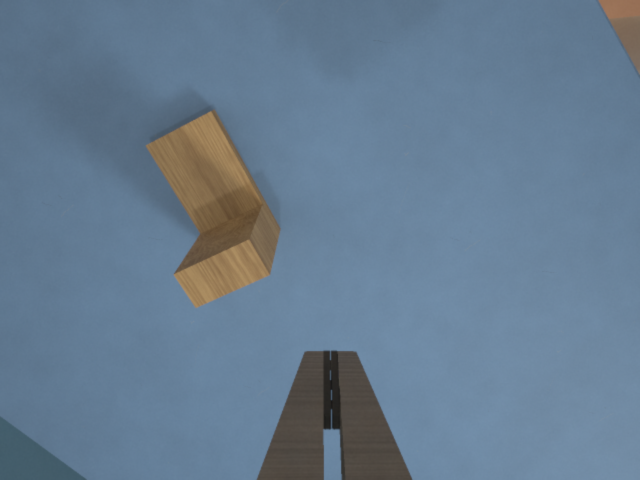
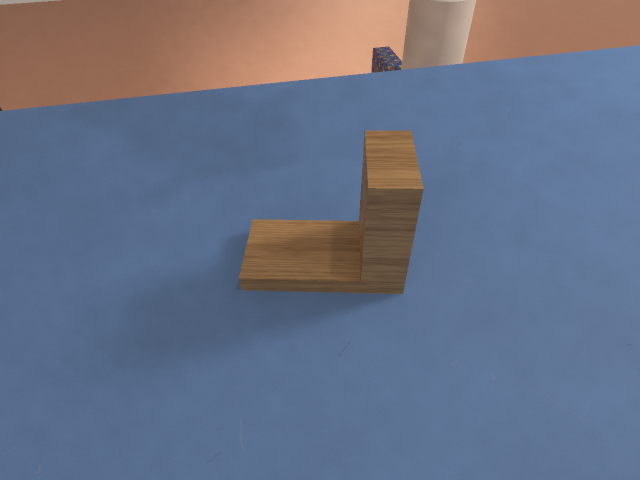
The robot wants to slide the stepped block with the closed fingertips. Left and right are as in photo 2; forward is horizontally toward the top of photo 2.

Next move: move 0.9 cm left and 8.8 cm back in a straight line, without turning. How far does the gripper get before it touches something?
All the way
